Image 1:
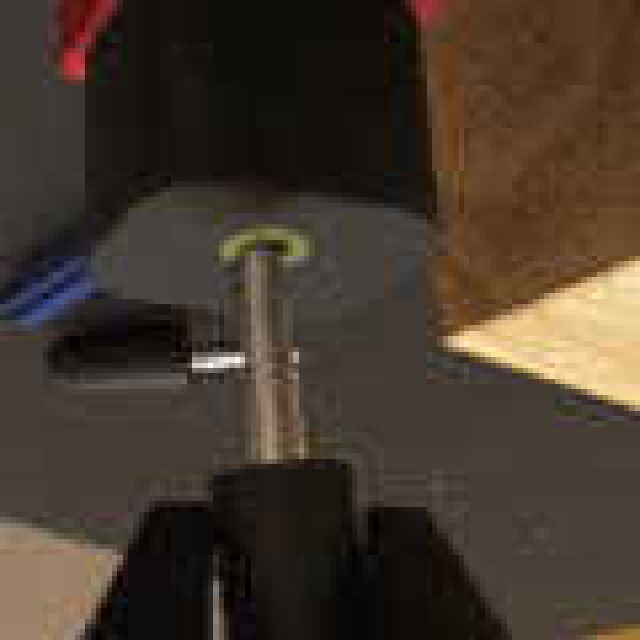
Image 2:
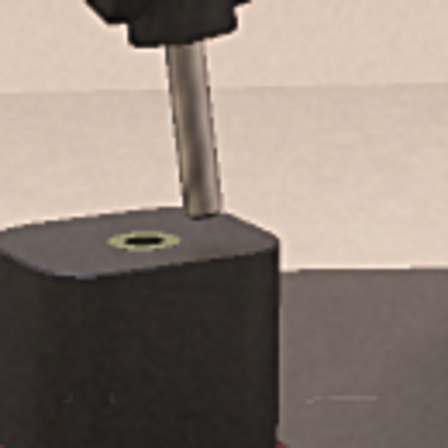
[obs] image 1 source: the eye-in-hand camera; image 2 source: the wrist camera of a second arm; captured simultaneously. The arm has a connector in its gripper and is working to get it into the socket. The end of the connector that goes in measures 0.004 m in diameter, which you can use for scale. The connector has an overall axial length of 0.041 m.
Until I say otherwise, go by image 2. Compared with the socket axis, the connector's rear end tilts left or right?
left
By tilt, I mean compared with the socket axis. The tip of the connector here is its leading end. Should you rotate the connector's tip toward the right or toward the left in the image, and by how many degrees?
Toward the left, 7°
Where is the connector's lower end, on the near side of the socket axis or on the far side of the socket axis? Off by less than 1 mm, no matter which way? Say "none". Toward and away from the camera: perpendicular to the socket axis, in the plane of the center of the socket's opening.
near side
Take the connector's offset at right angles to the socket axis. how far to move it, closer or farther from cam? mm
farther, 4.1 mm
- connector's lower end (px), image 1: (255, 249)
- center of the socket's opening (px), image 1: (265, 248)
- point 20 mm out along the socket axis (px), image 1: (277, 482)
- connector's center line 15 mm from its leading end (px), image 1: (276, 436)
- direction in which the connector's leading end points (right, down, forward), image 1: [-0.08, -0.89, 0.45]
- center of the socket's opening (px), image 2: (144, 241)
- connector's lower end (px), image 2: (204, 216)
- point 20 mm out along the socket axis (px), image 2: (143, 43)
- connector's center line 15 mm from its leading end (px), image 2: (186, 66)
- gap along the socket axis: 3.3 mm
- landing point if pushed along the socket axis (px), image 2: (203, 249)
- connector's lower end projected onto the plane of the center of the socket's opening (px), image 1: (254, 211)
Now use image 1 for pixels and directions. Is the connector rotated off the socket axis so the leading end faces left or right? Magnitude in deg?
3° left
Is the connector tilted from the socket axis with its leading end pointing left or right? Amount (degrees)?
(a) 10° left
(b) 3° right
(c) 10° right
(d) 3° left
d
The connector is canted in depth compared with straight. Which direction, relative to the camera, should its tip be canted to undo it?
Away from the camera
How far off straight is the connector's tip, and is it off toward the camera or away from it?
6°, toward the camera
